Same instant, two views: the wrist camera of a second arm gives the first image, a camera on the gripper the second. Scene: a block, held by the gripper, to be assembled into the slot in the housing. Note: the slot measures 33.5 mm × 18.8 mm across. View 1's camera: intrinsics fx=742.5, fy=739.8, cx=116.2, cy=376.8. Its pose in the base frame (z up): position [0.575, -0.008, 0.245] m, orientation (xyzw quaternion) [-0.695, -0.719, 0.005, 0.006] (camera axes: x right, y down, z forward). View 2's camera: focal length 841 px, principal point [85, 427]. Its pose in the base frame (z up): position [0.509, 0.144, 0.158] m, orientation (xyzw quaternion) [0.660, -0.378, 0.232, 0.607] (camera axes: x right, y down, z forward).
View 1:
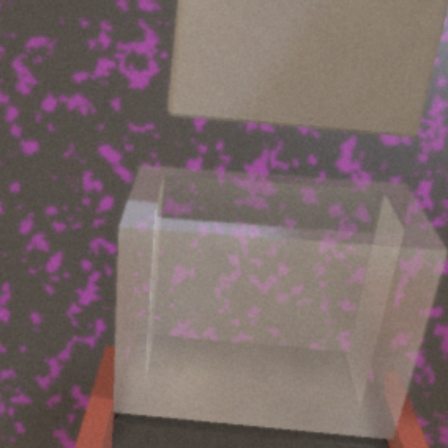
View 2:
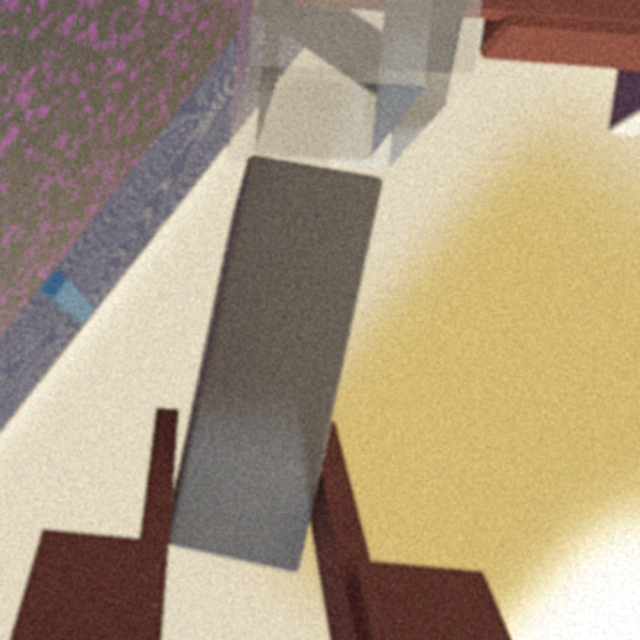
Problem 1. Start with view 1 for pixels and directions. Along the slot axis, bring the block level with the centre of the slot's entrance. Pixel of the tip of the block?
[274, 195]
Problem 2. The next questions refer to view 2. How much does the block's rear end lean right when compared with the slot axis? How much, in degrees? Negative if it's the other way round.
-7
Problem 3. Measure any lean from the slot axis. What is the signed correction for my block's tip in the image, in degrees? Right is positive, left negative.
-7°
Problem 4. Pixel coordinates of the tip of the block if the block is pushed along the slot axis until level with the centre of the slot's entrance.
[304, 123]
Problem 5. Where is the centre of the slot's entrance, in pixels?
[328, 125]
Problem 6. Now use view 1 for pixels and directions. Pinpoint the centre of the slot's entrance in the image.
[274, 202]
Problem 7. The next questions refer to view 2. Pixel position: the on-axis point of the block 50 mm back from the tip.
[227, 526]
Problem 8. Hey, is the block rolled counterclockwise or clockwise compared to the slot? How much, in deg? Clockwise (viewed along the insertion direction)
0°
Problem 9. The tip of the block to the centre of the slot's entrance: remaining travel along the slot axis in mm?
11 mm
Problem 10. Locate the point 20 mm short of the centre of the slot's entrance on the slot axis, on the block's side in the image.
[316, 261]
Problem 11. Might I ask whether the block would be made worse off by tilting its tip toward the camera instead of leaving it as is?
No
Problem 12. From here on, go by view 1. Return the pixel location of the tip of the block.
[285, 119]
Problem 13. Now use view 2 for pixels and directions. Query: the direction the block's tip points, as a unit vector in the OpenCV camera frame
[0.20, -0.98, -0.02]
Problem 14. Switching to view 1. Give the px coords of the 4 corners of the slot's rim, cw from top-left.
[163, 175], [382, 190], [407, 236], [153, 217]
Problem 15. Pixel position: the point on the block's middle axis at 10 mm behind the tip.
[298, 41]
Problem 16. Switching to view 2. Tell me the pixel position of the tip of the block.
[298, 198]
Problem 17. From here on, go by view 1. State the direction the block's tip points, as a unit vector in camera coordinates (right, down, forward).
[-0.07, 0.90, 0.44]
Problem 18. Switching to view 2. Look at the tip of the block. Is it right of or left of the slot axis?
Left
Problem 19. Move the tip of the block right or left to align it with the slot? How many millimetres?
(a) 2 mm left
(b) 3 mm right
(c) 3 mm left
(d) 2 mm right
b
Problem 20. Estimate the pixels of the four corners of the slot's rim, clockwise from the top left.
[277, 79], [428, 85], [368, 160], [253, 155]
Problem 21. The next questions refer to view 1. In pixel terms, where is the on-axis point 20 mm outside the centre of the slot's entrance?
[297, 53]
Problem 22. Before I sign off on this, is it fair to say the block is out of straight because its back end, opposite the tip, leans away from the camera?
Yes
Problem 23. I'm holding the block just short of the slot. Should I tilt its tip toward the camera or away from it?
Away from the camera.
